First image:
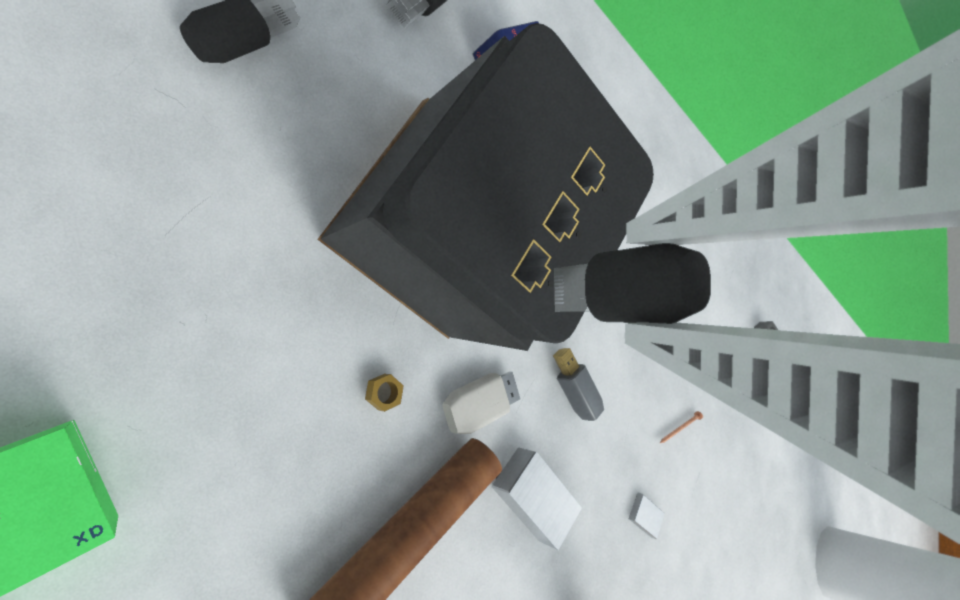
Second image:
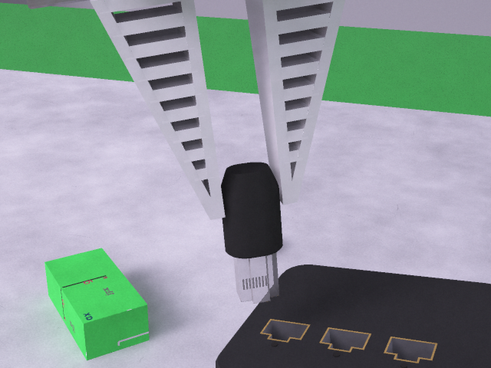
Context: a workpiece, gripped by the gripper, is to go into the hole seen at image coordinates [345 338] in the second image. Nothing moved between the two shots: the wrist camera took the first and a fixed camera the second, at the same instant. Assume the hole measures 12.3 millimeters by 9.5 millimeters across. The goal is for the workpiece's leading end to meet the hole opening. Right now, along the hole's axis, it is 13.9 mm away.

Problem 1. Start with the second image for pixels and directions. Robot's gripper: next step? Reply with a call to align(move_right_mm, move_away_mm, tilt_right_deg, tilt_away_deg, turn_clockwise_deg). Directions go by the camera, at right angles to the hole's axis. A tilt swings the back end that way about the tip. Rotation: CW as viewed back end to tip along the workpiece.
align(24.5, -5.9, -2, -1, 36)
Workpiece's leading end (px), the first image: (563,289)
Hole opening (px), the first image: (561,216)
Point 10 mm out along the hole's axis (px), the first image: (584,211)
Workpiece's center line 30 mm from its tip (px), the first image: (655,283)
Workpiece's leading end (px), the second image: (257,294)
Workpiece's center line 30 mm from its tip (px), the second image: (250,200)
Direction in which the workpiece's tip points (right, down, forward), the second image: [0.08, 0.94, 0.33]
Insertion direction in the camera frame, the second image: [0.11, 0.93, 0.35]
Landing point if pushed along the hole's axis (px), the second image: (262,334)
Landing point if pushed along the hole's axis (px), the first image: (531,290)
